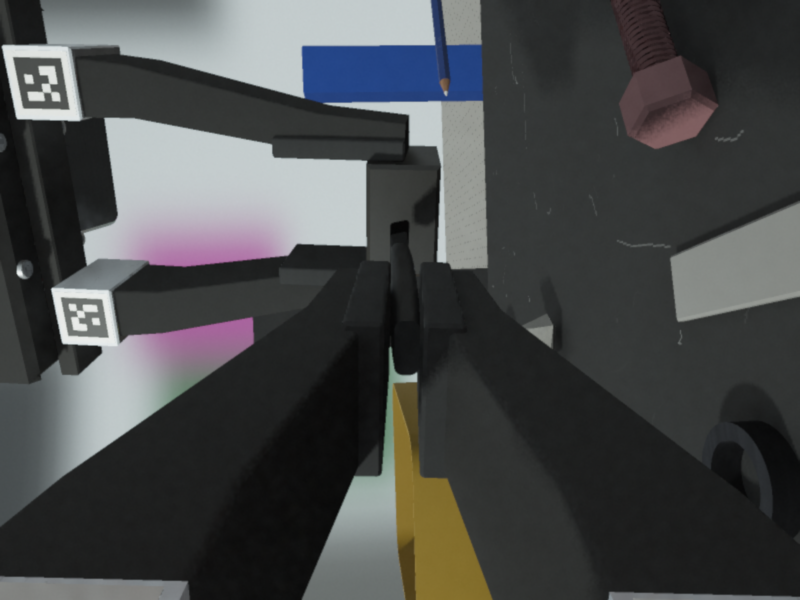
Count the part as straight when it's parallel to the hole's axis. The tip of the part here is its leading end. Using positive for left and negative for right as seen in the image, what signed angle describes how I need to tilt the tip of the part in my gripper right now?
-2°

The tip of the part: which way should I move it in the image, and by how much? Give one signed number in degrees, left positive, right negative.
-2°

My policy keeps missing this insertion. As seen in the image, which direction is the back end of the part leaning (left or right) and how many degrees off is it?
Right, 2 degrees

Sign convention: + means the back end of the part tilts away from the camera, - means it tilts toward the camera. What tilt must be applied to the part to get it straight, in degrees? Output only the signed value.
+3
